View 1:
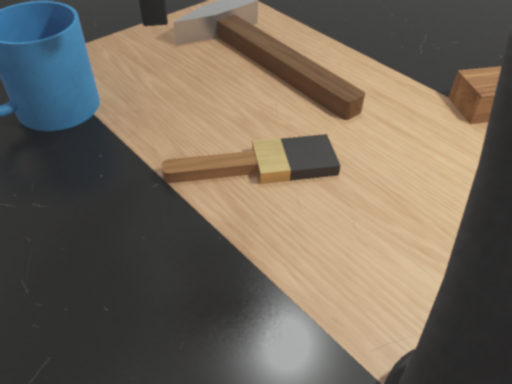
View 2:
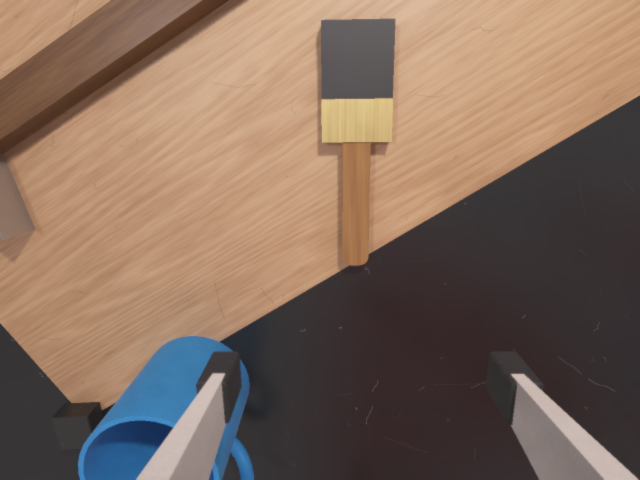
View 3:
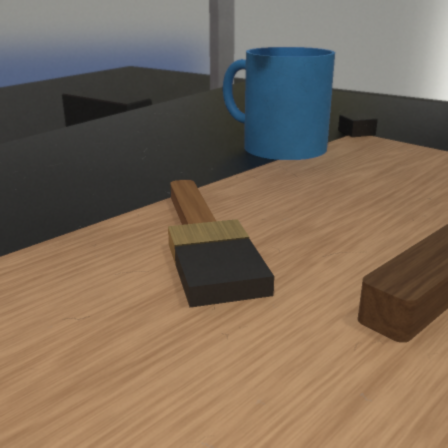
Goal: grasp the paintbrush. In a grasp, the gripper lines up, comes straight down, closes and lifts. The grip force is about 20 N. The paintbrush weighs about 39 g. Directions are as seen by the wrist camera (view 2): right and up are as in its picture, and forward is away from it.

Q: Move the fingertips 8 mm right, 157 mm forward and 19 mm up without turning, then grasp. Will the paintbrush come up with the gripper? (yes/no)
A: no

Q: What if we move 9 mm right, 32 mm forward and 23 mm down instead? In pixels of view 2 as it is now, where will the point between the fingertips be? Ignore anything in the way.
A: [376, 400]

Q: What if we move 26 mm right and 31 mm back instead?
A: [474, 406]

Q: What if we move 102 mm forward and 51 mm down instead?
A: [344, 402]

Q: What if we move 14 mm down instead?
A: [363, 410]

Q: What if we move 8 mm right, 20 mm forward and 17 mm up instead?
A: [377, 309]

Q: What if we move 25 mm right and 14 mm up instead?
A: [437, 329]

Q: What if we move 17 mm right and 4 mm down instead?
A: [414, 383]

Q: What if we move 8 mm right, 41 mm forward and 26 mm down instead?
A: [372, 401]
